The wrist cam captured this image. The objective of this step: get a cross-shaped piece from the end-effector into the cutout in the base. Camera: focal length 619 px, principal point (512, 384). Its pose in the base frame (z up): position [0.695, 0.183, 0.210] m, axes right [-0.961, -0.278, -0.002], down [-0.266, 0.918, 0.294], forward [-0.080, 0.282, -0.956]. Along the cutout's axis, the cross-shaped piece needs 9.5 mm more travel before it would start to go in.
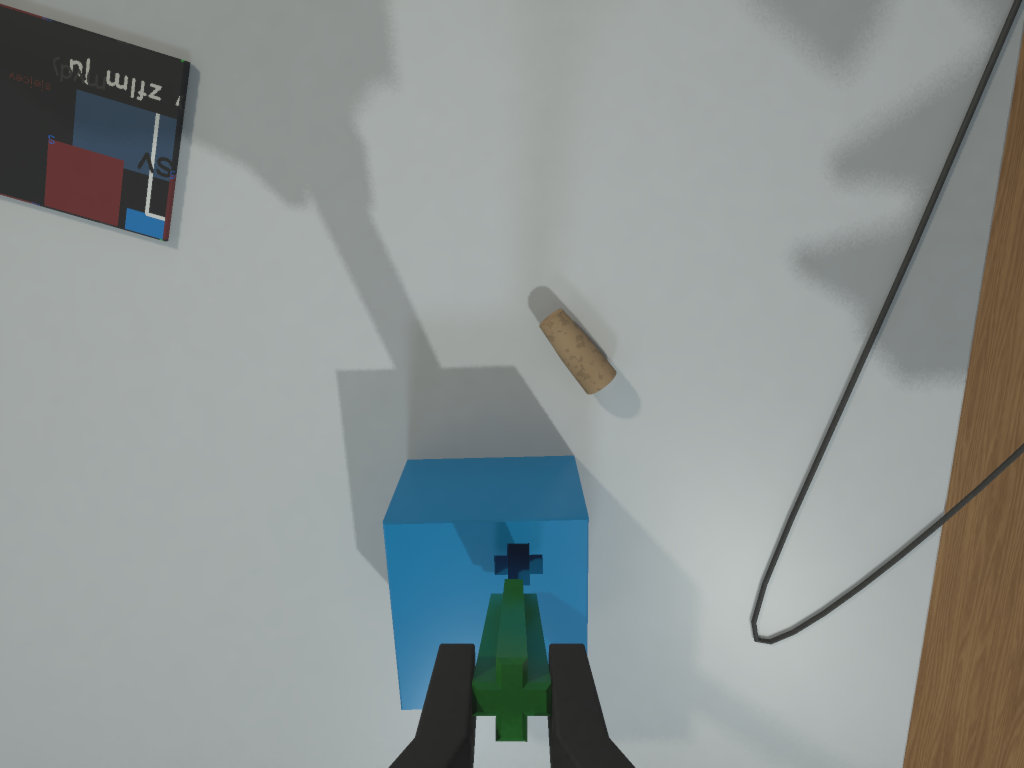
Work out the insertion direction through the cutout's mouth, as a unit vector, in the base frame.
[0.00, 0.00, -1.00]
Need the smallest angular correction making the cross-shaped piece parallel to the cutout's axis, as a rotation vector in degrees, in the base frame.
[-24, -7, 0]
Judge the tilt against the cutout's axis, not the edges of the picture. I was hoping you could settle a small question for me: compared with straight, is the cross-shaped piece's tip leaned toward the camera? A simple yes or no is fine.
No
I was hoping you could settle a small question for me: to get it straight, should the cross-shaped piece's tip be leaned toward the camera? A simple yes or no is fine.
Yes
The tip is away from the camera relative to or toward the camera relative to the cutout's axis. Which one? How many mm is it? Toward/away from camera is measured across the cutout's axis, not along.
away, 6.3 mm
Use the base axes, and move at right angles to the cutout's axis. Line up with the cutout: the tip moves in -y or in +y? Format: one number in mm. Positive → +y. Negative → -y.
-6.5
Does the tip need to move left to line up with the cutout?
no
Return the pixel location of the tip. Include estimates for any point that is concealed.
(513, 602)
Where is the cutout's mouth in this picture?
(518, 564)
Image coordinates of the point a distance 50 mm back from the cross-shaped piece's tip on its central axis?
(512, 650)
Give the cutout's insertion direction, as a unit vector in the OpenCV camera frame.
[0.00, -0.29, 0.96]
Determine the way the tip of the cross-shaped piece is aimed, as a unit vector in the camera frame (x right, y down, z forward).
[0.01, 0.14, 0.99]
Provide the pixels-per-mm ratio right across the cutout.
3.3
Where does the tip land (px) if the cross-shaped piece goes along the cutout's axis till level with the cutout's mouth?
(513, 582)
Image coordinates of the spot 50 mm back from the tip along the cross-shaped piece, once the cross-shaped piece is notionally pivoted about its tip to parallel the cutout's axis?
(513, 748)
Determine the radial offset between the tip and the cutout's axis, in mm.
6.5 mm
